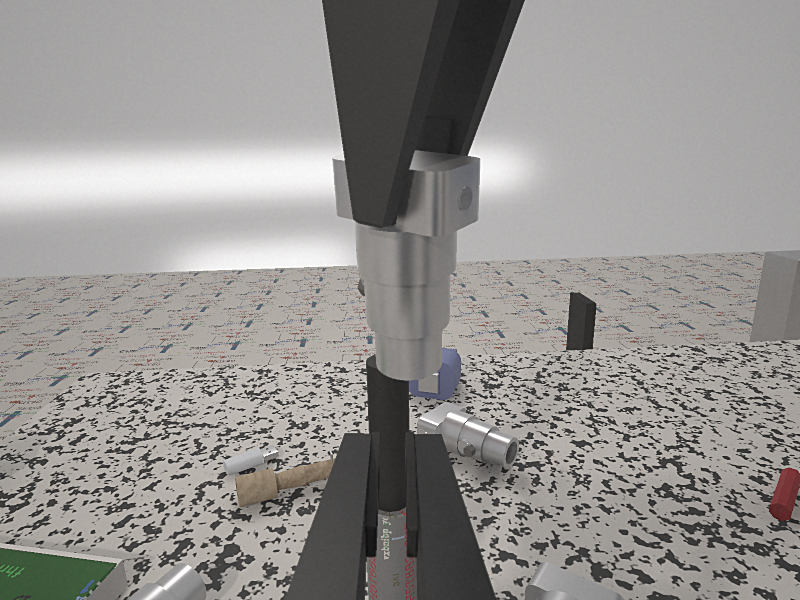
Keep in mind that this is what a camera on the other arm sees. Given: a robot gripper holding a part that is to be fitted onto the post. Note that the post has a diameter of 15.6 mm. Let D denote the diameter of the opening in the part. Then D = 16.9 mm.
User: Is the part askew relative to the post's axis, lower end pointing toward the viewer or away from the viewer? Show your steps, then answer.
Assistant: If it were straight, the part would be seen about 67° from end-on
It's seen about 58° from end-on
Its top leans 67 - 58 = 9° toward the viewer, so its lower end points away from the viewer
Final answer: away

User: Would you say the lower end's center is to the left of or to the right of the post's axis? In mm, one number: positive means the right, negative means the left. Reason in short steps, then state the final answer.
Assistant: Lower end at (409,362), post at (387,360)
Gap along the axis ≈ 2.4 mm
Pushed straight on, it lands at (409,368)
Its miss has a component of 21.7 px to the right
Scale that way ≈ 2.77 px/mm
Offset = 21.7 / 2.77 = 7.8 mm
Final answer: 7.8

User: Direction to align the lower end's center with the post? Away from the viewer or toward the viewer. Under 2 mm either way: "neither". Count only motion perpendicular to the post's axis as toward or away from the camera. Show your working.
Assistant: Lower end at (409,362), post at (387,360)
Gap along the axis ≈ 2.4 mm
Pushed straight on, it lands at (409,368)
Its miss has a component of 8.4 px toward the viewer
Scale that way ≈ 1.09 px/mm
Offset = 8.4 / 1.09 = 7.7 mm
Final answer: away

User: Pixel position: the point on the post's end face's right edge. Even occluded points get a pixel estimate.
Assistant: (408,360)

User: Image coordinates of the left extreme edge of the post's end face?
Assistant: (366,361)

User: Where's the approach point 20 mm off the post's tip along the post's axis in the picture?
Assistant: (385,308)

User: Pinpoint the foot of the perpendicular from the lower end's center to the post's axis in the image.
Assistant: (387,354)
